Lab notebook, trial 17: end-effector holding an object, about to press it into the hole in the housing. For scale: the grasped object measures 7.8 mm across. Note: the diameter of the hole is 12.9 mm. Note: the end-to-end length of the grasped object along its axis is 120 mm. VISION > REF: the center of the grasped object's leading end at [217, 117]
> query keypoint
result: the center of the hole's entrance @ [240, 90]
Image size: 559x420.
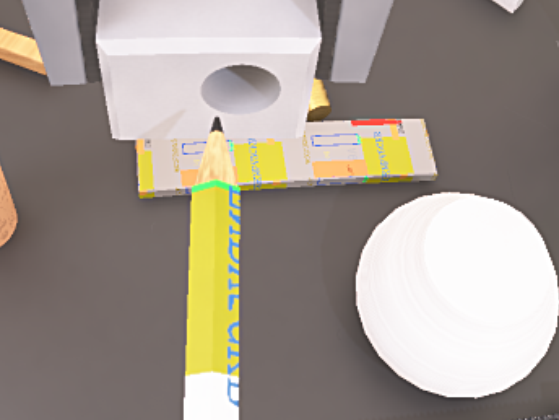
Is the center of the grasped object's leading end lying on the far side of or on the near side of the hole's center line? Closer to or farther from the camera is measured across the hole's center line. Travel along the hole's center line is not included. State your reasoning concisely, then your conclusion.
Leading end at [217, 117], hole at [240, 90]
Gap along the axis ≈ 7.4 mm
Pushed straight in, it lands at [216, 80]
Its miss has a component of 10.5 px to the near side
Scale that way ≈ 3.94 px/mm
Offset = 10.5 / 3.94 = 2.7 mm
So: near side

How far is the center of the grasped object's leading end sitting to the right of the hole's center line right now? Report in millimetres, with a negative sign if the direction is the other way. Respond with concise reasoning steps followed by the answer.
Leading end at [217, 117], hole at [240, 90]
Gap along the axis ≈ 7.4 mm
Pushed straight in, it lands at [216, 80]
Its miss has a component of 24.3 px left
Scale that way ≈ 6.29 px/mm
Offset = 24.3 / 6.29 = 3.9 mm
So: -3.9

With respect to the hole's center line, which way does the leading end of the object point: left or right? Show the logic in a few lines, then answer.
Leading end at [217, 117]
30 mm back along its center line: [213, 297]
If it were straight, that would be at [221, 297]
The difference has a component of 8.2 px left
At about 7.43 px/mm, that's 8.2 / 7.43 = 1.1 mm
Its rear end leans asin(1.1 / 30) = 2° that way, so its leading end points right
So: right
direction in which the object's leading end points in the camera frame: [0.02, -0.94, 0.34]
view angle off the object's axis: 53°
